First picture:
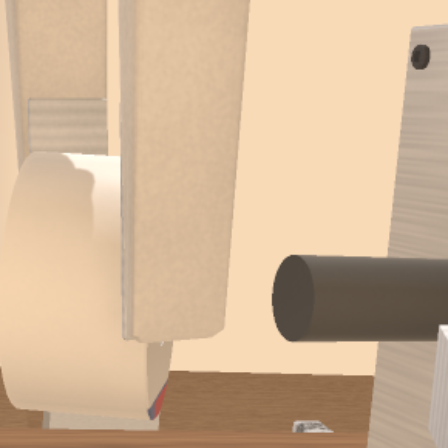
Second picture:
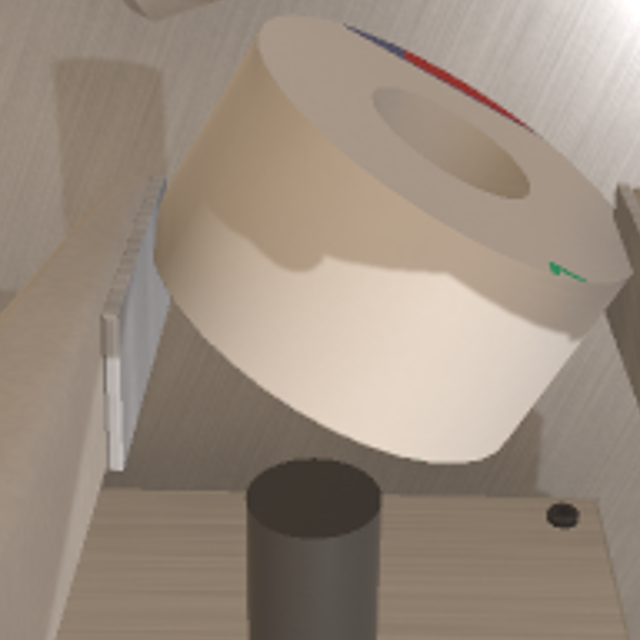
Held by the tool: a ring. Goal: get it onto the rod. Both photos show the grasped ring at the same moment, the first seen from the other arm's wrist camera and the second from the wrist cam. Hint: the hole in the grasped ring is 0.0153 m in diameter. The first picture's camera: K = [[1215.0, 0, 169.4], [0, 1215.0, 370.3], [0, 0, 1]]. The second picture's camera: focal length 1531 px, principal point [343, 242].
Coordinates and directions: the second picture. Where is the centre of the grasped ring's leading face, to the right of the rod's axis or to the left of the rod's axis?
Right

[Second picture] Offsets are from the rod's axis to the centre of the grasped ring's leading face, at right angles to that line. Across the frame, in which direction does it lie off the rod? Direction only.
right

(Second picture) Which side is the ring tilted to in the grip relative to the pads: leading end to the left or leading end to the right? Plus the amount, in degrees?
Left, 29 degrees

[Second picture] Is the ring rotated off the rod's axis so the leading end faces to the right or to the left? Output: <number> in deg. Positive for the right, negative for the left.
-29

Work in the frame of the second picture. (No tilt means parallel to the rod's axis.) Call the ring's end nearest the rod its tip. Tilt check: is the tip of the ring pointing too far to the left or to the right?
left

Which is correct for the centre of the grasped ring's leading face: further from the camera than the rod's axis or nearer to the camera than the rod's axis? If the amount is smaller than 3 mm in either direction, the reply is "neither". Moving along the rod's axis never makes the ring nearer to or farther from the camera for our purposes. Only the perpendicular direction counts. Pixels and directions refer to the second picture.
neither

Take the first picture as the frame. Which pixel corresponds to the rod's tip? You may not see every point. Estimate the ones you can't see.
[292, 298]

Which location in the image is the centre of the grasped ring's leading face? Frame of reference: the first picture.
[165, 291]

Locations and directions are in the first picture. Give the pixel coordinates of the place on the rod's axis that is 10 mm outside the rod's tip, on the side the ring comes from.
[230, 297]

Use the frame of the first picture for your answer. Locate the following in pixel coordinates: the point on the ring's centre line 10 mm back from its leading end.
[95, 286]

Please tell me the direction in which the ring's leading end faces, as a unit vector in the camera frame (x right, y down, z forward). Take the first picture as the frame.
[0.99, 0.08, -0.10]

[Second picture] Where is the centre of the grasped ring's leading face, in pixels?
[334, 318]

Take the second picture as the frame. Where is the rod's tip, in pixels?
[313, 497]

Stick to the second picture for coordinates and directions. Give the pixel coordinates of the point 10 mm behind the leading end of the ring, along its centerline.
[393, 229]

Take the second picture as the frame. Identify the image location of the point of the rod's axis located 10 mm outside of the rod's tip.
[314, 405]

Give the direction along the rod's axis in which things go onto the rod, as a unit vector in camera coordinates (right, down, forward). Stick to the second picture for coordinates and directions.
[-0.02, 0.90, 0.44]

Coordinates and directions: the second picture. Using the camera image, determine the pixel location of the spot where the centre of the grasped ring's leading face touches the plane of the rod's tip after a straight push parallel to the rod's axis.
[331, 500]

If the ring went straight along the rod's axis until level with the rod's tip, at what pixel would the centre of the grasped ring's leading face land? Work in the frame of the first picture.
[287, 293]

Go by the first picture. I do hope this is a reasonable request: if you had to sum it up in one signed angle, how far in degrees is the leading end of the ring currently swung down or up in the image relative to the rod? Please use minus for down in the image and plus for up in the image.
-4°

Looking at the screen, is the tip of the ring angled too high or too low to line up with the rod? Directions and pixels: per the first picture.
Too low

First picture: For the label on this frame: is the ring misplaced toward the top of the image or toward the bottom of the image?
Top

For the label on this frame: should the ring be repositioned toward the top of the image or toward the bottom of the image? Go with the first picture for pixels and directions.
Bottom

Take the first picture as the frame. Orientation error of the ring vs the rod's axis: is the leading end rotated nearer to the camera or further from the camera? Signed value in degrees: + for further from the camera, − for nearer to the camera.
-29

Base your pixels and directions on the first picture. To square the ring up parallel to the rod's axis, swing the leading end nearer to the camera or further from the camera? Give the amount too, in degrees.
Further, 29 degrees
